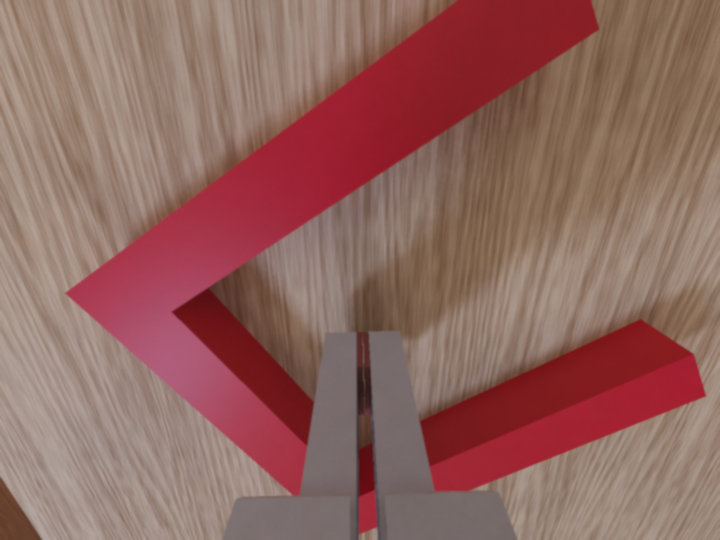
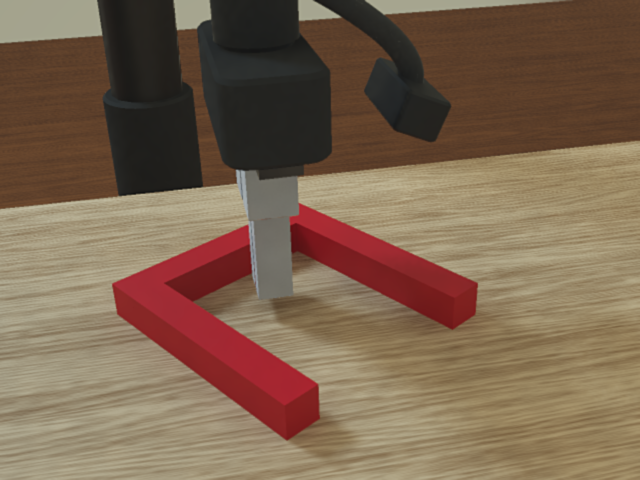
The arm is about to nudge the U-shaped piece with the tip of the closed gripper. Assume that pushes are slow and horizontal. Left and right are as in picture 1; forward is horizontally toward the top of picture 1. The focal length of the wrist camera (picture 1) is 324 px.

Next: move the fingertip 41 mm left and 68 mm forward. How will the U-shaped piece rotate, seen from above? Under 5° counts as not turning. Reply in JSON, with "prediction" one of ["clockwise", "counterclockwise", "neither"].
{"prediction": "neither"}

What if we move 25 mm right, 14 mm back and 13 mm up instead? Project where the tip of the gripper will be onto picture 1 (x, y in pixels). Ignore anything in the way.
[436, 411]
